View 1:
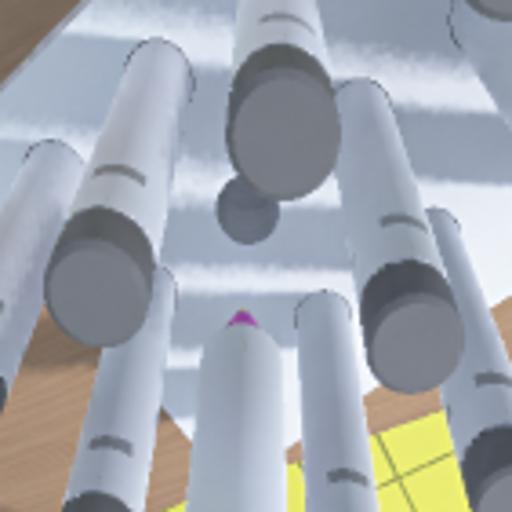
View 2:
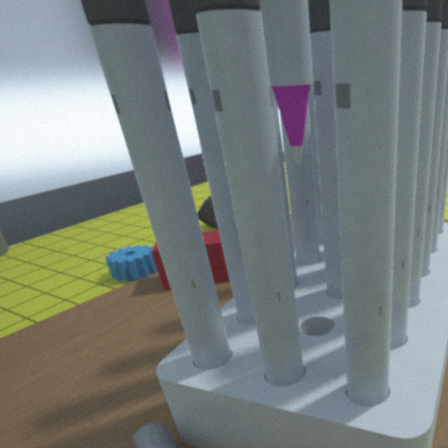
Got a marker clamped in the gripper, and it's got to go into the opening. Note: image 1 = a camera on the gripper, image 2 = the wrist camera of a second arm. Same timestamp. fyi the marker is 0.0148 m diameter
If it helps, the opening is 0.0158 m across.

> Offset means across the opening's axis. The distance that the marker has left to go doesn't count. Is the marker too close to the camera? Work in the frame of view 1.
Yes.
